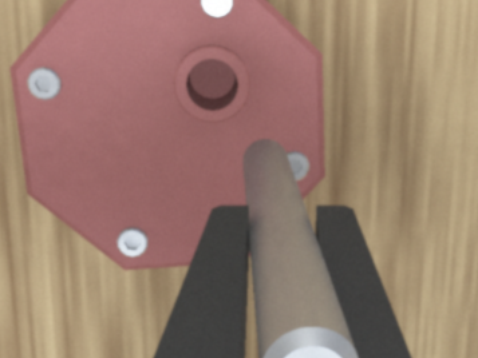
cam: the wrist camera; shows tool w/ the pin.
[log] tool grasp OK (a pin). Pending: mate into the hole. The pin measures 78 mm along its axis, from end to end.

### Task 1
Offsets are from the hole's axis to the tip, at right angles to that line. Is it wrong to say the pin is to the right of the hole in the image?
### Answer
No

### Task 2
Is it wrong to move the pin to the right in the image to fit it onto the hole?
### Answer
Yes

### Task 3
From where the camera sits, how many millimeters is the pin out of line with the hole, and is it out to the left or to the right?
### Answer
9.7 mm, to the right

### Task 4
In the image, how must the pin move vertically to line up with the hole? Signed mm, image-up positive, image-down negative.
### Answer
+13.0 mm

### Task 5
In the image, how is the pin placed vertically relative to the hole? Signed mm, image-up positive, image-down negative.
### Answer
-13.0 mm

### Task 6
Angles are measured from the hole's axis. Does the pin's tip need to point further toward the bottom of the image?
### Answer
Yes

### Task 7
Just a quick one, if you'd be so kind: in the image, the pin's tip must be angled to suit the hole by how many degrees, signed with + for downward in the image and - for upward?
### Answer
+2°
